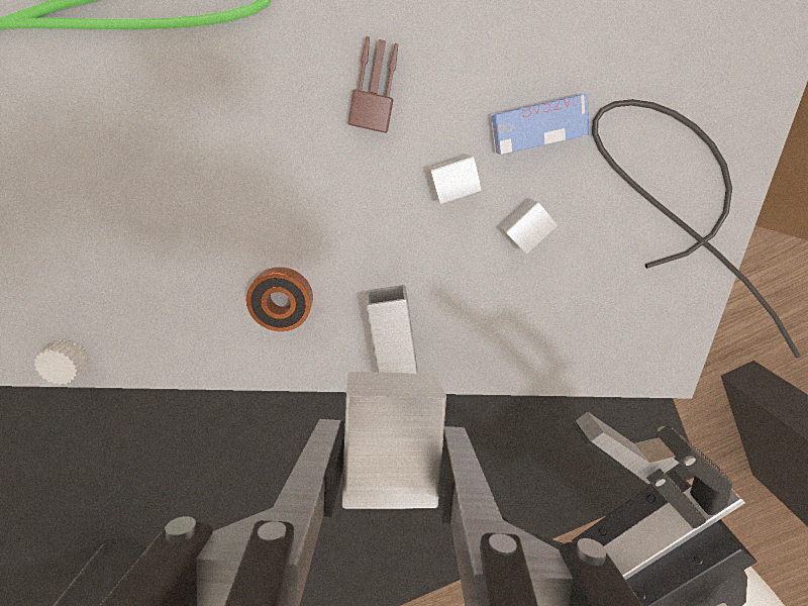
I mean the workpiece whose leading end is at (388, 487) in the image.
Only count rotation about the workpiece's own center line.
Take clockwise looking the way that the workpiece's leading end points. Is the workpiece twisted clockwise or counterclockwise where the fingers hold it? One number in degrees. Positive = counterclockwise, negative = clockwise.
5

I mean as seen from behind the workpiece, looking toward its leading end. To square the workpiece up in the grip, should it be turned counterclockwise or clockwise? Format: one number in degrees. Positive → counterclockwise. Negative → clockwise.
-5

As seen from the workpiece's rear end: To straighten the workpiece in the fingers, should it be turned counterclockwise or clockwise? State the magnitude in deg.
clockwise, 5°

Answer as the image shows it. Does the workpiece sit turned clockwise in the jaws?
no
